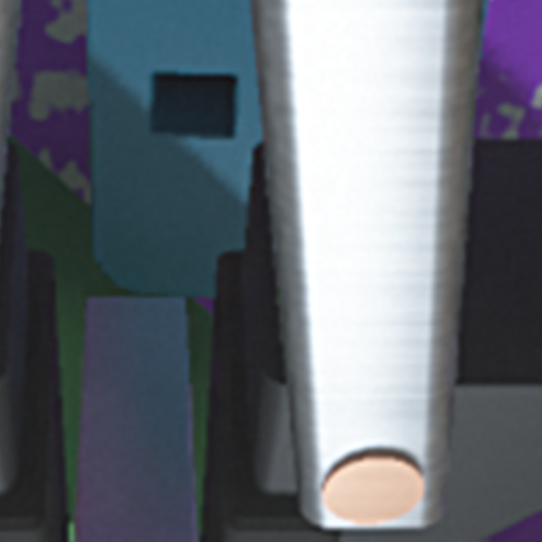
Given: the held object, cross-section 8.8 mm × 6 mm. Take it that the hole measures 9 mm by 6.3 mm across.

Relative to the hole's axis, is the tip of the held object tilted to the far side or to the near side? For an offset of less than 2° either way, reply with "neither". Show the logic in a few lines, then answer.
If it were straight, the held object would be seen about 27° from end-on
It's seen about 26° from end-on
Its rear end leans 27 - 26 = 1° to the near side, so its tip points to the far side
Answer: neither
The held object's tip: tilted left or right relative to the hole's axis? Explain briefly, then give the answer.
Tip at (135, 329)
30 mm back along its center line: (135, 515)
If it were straight, that would be at (99, 516)
The difference has a component of 35.5 px right
At about 13.27 px/mm, that's 35.5 / 13.27 = 2.7 mm
Its rear end leans asin(2.7 / 30) = 5° that way, so its tip points left
Answer: left
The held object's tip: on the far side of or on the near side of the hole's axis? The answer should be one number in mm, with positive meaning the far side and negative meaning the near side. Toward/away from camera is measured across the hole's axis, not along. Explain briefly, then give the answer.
Tip at (135, 329), hole at (193, 105)
Gap along the axis ≈ 41.1 mm
Pushed straight in, it lands at (170, 150)
Its miss has a component of 48.7 px to the far side
Scale that way ≈ 9.55 px/mm
Offset = 48.7 / 9.55 = 5.1 mm
Answer: 5.1
